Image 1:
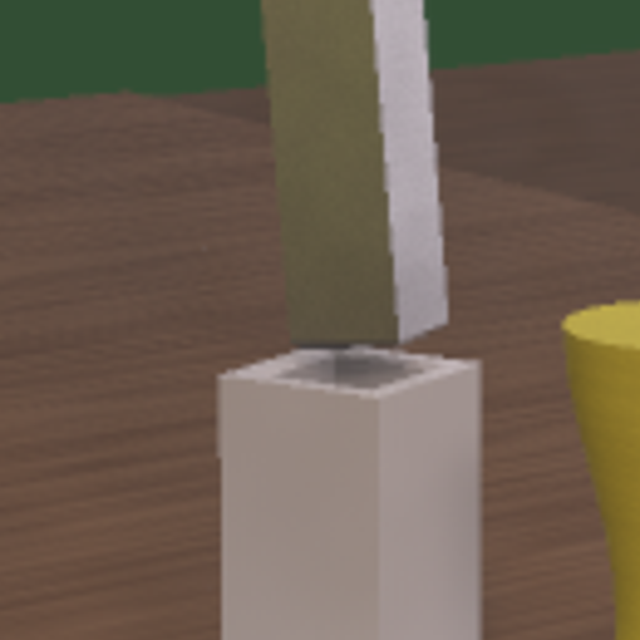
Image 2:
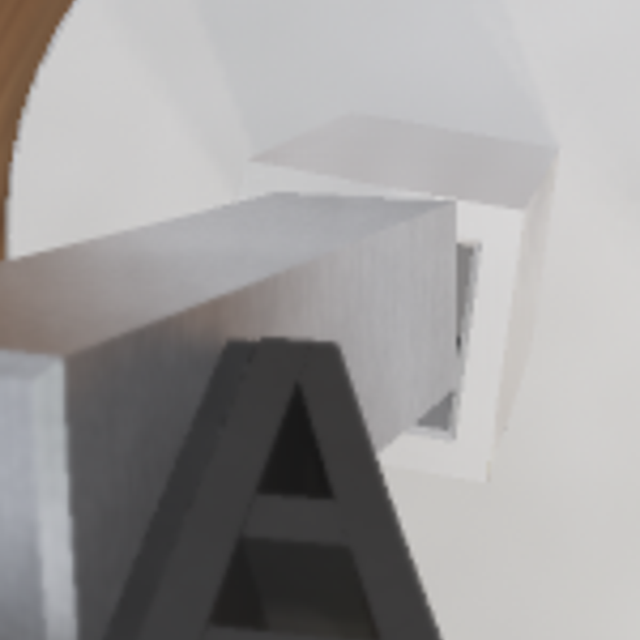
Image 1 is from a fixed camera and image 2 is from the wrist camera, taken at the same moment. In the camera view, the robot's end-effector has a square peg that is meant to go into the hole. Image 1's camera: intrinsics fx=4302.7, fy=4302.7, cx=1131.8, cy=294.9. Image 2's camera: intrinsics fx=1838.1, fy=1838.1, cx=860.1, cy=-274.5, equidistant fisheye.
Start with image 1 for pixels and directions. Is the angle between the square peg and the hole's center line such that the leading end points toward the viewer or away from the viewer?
toward

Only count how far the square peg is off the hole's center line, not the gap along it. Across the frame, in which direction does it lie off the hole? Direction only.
right

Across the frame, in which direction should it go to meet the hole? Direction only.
left

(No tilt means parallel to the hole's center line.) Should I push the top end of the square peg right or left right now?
Right

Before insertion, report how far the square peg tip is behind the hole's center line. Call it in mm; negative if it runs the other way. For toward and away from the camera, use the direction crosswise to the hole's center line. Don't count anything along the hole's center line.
3.4

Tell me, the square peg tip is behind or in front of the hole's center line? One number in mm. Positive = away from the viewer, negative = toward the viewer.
3.4

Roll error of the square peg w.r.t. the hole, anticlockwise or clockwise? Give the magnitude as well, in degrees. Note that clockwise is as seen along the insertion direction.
anticlockwise, 9 deg
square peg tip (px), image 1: (370, 340)
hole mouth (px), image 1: (351, 369)
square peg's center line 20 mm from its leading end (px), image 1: (359, 203)
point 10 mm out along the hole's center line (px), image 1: (351, 301)
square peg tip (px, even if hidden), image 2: (368, 287)
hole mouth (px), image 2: (364, 324)
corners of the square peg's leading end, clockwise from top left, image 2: (290, 203), (447, 210), (448, 371), (292, 361)
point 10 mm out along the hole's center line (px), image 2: (346, 345)
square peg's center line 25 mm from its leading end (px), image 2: (286, 328)
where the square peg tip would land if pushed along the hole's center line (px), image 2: (374, 280)
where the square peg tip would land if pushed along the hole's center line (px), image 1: (370, 364)
